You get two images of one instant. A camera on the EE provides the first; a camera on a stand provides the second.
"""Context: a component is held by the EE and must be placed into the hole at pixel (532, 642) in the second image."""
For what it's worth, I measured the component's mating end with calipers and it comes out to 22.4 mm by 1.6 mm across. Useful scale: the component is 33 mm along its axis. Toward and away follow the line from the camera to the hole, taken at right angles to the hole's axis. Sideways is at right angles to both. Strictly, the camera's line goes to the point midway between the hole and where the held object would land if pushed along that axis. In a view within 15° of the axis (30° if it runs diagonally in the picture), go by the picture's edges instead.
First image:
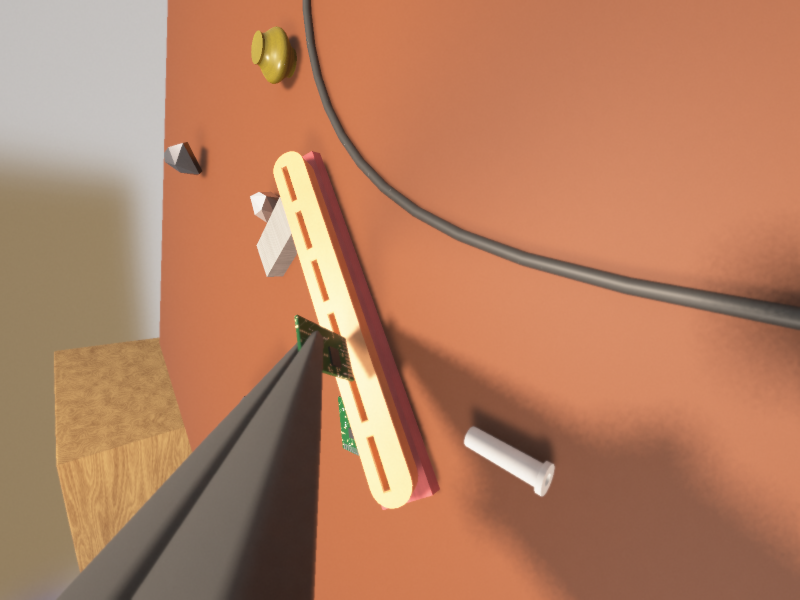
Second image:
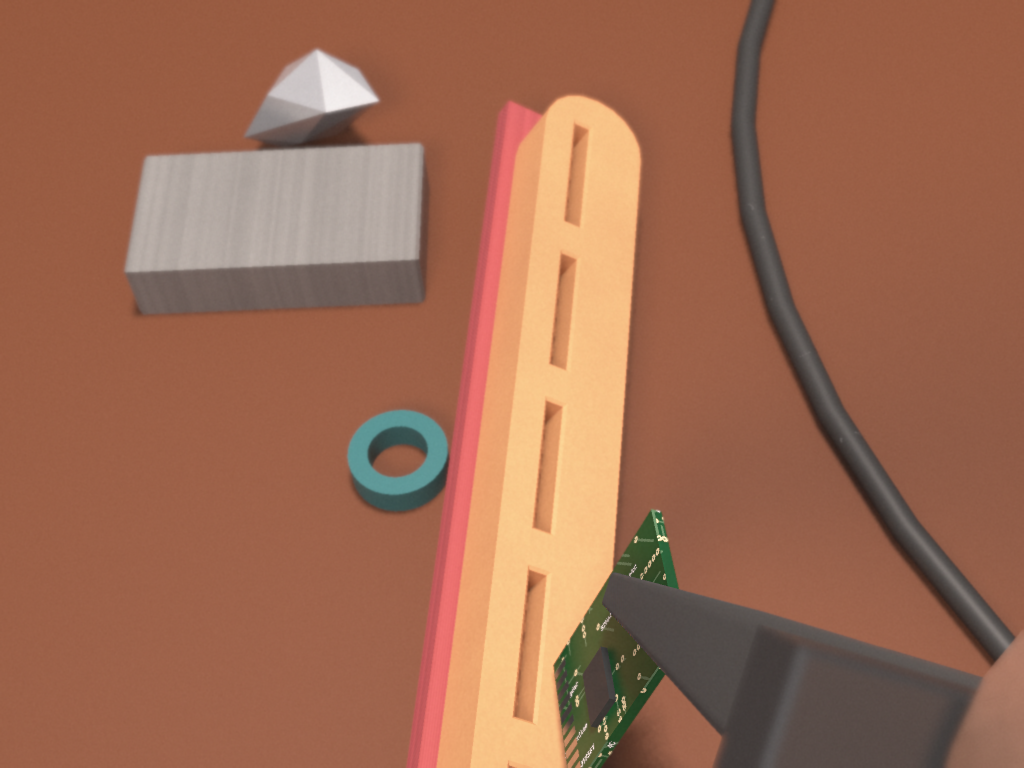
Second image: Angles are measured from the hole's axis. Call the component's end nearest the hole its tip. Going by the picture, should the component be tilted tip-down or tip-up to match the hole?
tip-up
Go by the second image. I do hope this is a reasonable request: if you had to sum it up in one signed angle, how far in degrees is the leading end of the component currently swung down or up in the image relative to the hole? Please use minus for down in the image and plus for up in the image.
-17°
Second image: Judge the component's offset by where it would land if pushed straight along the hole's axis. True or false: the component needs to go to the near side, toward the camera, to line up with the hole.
False
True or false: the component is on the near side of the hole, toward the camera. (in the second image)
True
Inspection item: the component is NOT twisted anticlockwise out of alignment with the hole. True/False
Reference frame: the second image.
False
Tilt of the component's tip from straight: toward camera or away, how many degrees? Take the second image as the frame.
Toward, 9°
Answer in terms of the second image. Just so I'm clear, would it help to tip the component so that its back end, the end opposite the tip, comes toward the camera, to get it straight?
Yes
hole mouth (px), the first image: [337, 335]
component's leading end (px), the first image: [348, 359]
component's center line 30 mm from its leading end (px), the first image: [304, 341]
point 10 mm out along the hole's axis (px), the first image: [327, 334]
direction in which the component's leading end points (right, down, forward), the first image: [0.46, 0.38, 0.80]
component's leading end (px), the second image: [566, 728]
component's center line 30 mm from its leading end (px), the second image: [659, 587]
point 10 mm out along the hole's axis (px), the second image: [566, 618]
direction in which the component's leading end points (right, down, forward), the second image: [-0.38, 0.73, 0.57]
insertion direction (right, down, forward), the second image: [-0.47, 0.47, 0.75]
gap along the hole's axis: 5.0 mm
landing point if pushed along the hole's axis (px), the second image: [548, 739]
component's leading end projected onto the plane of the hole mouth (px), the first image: [353, 358]
